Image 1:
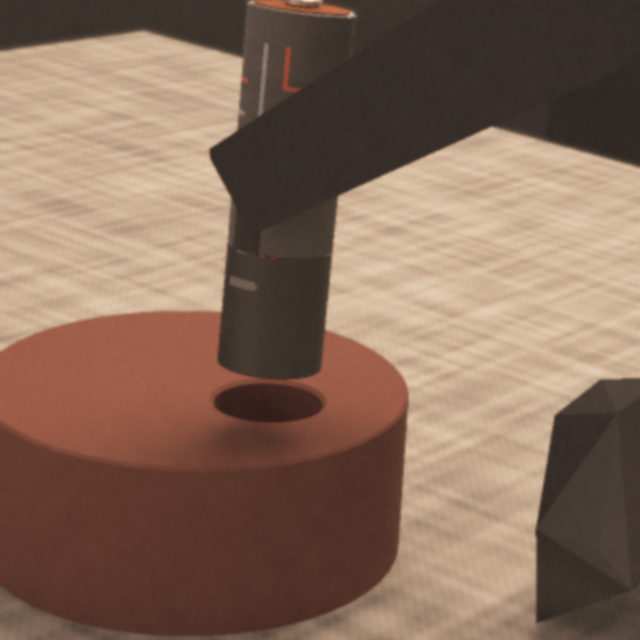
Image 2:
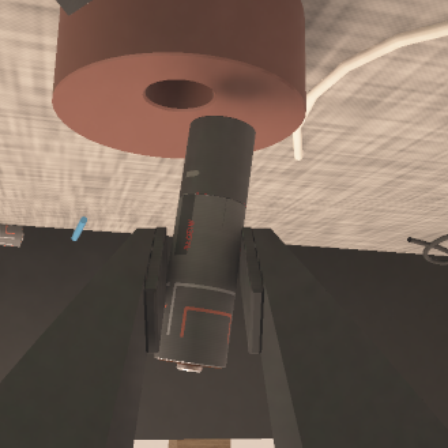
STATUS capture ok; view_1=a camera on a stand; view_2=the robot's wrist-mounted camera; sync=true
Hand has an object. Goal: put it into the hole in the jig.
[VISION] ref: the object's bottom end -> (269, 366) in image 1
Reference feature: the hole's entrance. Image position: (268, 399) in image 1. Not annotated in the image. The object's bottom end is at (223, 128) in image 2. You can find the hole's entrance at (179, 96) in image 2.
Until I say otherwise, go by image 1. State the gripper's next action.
Tilt the object's tail end 3 degrees left and 6 degrees towards the camera, pivoting on its tip. Move the object 11 mm away from the camera. Then slide it straight in.
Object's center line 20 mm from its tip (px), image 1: (282, 226)
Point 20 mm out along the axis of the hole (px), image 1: (273, 270)
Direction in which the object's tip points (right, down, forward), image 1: [-0.13, 0.96, 0.23]
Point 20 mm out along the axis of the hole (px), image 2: (176, 180)
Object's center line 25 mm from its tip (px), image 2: (207, 240)
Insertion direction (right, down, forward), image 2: [0.02, -0.97, 0.23]
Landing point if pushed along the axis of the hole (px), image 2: (223, 86)
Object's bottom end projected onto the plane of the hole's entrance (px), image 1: (266, 430)
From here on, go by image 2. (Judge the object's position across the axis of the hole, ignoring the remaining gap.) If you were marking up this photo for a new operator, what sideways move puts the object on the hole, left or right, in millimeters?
Left, 10 mm
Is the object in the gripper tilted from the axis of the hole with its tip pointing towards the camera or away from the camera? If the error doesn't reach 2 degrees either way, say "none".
none
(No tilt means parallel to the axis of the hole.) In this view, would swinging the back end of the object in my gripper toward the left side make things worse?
Yes
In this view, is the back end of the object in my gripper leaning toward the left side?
Yes
